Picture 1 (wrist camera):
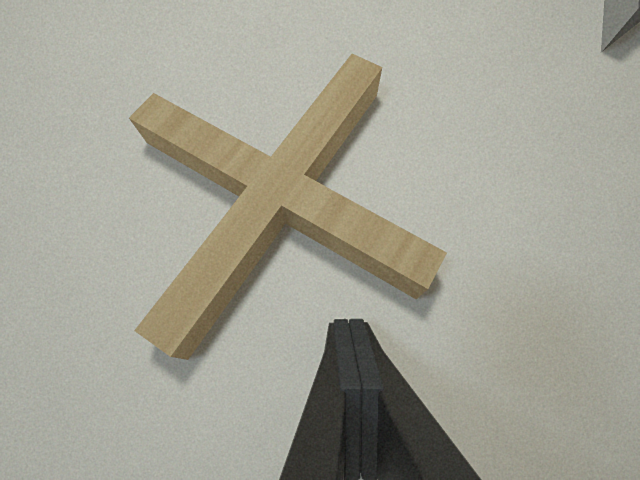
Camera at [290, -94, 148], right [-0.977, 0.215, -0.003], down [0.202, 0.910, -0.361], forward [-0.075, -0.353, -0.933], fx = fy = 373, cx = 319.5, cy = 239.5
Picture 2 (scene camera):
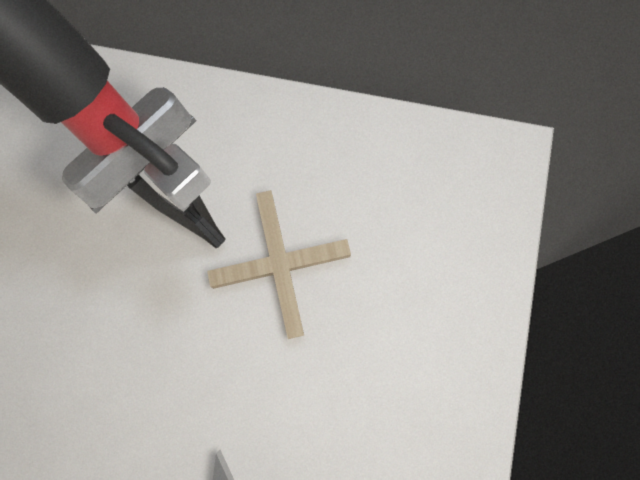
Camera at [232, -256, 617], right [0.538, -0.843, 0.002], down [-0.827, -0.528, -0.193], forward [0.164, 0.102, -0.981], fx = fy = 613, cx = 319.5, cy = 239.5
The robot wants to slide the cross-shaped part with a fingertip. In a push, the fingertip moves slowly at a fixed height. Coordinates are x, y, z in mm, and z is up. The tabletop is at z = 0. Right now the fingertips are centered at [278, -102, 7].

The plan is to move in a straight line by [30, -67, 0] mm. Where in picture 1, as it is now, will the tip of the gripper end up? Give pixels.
[241, 206]

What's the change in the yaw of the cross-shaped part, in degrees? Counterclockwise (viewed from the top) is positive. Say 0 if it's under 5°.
-19

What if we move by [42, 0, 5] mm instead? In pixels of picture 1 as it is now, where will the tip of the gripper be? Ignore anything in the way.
[229, 379]

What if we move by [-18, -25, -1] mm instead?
[378, 278]
